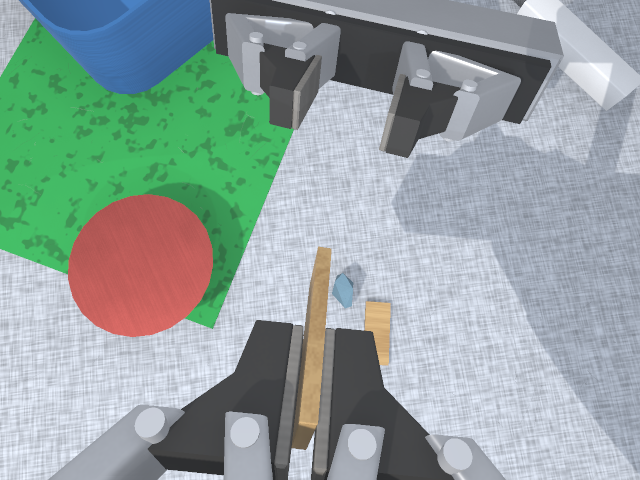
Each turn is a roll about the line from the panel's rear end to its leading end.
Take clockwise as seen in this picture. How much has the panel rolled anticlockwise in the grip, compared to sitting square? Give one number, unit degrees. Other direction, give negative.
-5
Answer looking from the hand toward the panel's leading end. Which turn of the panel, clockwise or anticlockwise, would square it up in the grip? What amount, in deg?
5 degrees anticlockwise
